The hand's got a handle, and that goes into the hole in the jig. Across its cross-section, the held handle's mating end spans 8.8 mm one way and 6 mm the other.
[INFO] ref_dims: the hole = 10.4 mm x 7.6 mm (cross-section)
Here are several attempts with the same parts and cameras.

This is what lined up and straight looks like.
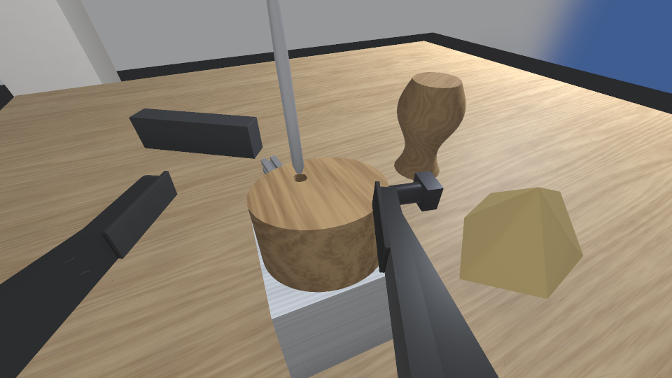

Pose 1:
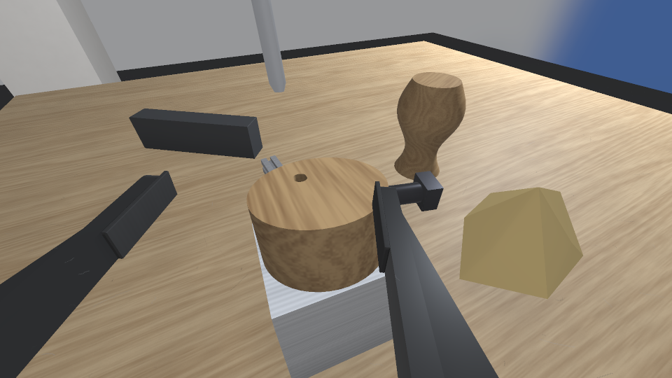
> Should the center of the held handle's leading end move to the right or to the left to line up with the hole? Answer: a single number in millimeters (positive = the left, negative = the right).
-3.6
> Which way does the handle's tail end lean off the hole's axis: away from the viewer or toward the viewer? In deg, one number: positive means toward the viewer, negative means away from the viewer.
1.2
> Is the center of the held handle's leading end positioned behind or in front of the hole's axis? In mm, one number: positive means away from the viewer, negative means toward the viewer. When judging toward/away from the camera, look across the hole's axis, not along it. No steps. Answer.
-1.1
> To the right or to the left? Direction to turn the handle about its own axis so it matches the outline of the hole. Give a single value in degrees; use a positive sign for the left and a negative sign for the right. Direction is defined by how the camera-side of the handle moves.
34.2
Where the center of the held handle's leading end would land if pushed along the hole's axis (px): (294, 179)

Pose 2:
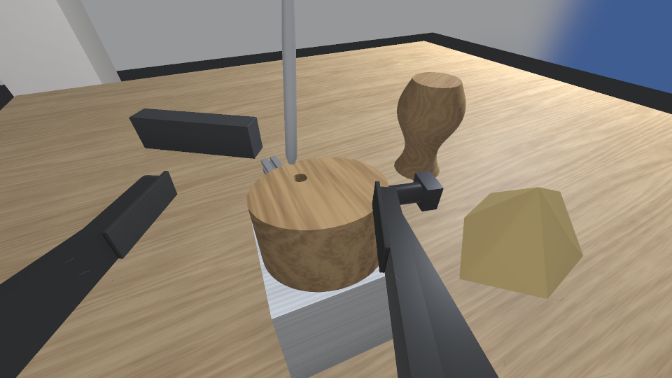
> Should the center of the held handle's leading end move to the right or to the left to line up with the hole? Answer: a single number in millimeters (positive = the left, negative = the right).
-3.5
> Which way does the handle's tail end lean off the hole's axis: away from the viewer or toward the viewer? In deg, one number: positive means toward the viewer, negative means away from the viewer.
-1.6
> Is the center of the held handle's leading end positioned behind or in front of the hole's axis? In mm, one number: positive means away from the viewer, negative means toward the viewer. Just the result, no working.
3.4
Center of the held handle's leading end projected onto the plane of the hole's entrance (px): (293, 176)

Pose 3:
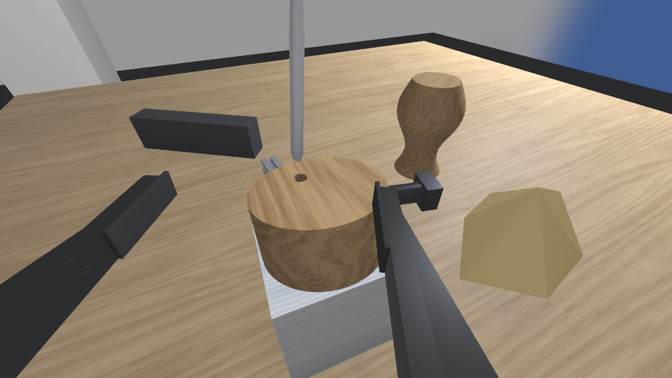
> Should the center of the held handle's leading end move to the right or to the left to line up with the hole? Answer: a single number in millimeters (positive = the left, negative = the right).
-0.2
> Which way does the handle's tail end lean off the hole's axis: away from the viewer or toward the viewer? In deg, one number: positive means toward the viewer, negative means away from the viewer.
-2.2
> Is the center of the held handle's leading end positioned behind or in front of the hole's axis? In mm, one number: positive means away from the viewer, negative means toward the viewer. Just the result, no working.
-0.2
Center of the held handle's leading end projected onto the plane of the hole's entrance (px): (299, 177)
